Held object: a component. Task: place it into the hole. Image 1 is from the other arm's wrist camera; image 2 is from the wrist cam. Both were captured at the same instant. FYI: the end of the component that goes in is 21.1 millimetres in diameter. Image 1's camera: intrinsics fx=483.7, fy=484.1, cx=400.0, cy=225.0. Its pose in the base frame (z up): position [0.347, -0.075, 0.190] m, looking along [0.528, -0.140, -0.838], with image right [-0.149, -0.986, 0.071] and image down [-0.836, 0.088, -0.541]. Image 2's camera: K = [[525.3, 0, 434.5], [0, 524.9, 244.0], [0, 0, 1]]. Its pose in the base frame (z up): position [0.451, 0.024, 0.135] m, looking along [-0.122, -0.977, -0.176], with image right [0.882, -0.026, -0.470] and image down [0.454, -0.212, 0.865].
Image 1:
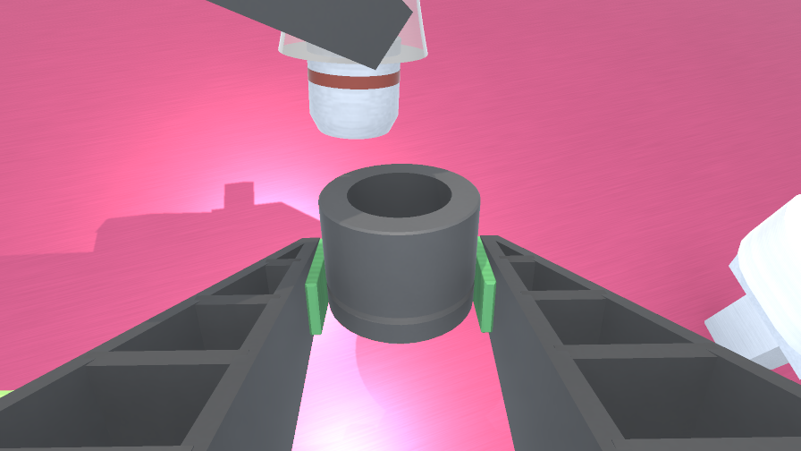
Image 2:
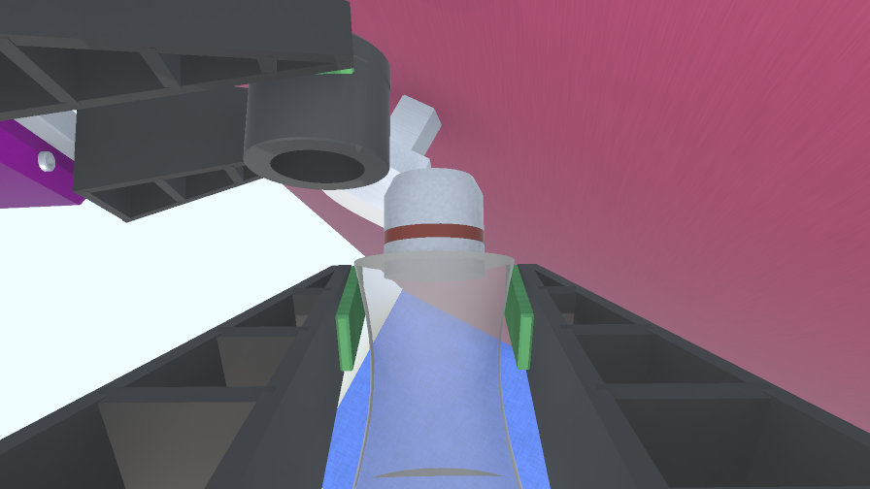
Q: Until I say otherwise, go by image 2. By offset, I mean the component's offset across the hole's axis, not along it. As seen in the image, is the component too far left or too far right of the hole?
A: Too far right
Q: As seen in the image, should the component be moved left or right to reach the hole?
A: Left
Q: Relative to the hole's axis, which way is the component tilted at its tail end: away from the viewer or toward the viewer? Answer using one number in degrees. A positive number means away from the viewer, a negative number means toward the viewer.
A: 3
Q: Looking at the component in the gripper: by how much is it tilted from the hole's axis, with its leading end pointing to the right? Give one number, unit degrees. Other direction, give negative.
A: -1
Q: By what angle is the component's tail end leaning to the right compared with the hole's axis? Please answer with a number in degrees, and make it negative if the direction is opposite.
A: 1
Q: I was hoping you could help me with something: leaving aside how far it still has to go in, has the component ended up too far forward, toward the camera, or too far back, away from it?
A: forward
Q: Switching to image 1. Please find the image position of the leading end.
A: (354, 127)
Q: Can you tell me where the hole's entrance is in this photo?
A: (399, 193)
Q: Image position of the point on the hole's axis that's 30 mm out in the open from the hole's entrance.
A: (397, 36)
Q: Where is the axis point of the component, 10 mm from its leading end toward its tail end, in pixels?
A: (354, 86)
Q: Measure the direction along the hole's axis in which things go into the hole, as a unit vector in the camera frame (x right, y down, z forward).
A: [0.01, 0.87, 0.49]
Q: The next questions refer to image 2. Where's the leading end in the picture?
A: (433, 180)
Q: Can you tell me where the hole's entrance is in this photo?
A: (318, 168)
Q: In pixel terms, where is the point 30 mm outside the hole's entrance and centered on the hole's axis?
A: (312, 297)
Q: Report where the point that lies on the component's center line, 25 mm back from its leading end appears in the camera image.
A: (434, 296)
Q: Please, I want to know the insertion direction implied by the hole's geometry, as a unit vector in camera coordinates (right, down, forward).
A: [-0.01, -0.98, 0.22]
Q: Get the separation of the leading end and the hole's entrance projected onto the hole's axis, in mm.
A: 5.7
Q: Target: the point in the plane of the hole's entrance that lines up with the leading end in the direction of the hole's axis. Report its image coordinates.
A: (433, 155)
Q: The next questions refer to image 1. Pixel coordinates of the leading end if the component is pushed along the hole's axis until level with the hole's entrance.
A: (355, 150)
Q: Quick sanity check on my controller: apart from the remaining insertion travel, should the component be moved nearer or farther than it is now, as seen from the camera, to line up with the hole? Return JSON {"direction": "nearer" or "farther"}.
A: {"direction": "nearer"}
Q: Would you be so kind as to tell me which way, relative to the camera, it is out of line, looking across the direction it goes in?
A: Away from the camera
